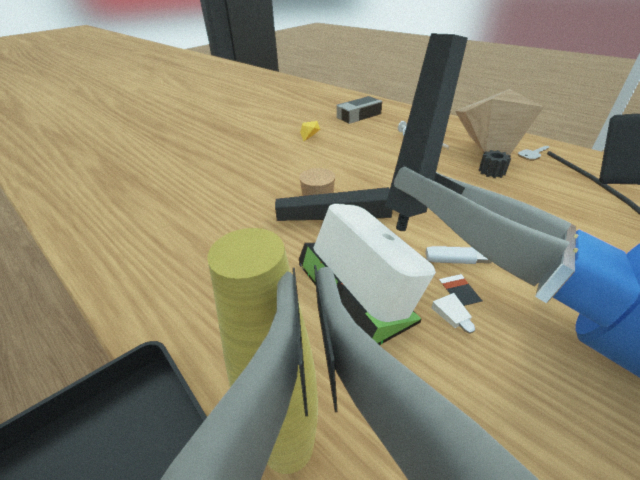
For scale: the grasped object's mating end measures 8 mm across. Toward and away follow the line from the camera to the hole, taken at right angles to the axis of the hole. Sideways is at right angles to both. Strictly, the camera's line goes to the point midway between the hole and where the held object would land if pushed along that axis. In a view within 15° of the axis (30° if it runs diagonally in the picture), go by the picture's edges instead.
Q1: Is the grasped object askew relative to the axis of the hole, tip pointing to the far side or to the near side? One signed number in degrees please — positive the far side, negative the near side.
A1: 5

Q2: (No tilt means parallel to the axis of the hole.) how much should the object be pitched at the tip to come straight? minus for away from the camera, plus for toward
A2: +5°

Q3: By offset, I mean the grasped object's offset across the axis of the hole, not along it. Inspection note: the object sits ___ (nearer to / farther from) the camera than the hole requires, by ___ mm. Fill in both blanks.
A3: Farther from, 23.1 mm

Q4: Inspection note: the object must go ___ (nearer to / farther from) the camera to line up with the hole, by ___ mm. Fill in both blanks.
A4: Nearer to, 23.1 mm

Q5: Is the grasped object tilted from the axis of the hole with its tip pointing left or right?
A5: Right

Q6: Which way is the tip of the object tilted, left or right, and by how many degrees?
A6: Right, 11 degrees

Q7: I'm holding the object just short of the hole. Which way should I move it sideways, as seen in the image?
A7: Left.

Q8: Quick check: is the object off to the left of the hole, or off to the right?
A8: It's off to the right.
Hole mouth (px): (388, 236)
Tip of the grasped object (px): (400, 229)
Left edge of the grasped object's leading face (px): (395, 227)
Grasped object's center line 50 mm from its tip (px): (417, 162)

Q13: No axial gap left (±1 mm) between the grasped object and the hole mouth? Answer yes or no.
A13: Yes
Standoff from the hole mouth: 0.9 mm
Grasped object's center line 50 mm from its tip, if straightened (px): (432, 165)
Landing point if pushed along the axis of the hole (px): (400, 230)
